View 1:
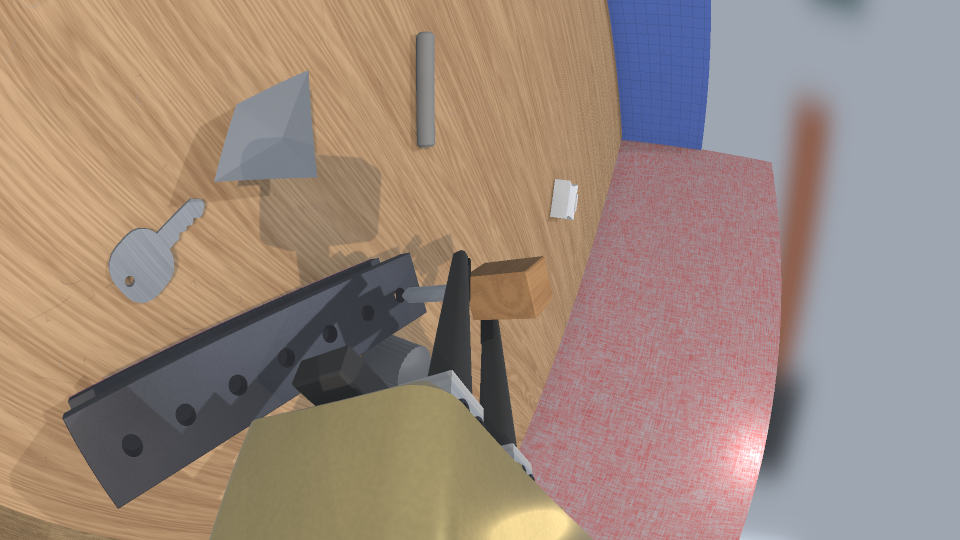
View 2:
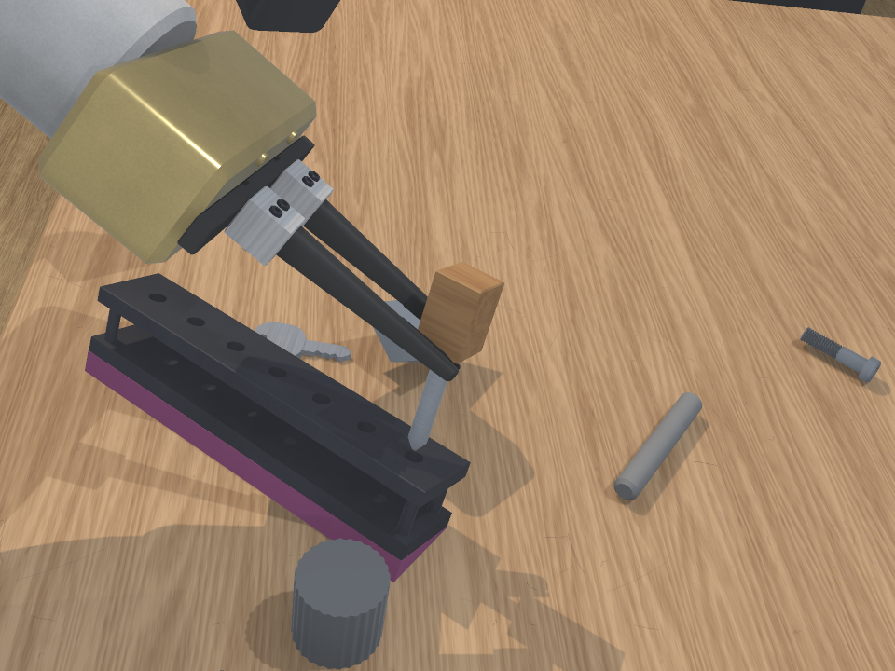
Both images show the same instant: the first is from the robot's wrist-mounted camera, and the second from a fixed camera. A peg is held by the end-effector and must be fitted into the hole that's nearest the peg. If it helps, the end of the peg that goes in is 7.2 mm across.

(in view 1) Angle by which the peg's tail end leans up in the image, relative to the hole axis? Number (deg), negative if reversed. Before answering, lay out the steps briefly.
Tip at [403, 295]
50 mm back along its center line: [493, 289]
If it were straight, that would be at [493, 289]
The difference has a component of 0.5 px down in the image
At about 2.53 px/mm, that's 0.5 / 2.53 = 0.2 mm
Its tail end leans asin(0.2 / 50) = 0° that way
=> 0
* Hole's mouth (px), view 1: [400, 295]
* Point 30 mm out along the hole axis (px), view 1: [449, 291]
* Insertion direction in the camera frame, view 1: [-0.84, 0.09, 0.54]
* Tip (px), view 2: [414, 449]
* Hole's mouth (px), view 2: [413, 456]
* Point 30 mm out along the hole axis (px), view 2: [437, 387]
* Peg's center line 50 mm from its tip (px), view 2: [453, 329]
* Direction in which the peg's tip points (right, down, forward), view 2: [-0.28, 0.87, 0.41]
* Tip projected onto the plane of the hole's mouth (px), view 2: [412, 455]
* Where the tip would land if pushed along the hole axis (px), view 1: [399, 295]

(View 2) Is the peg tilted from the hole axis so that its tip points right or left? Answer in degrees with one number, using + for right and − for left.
1

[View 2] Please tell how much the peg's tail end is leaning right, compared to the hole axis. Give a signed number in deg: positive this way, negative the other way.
-1
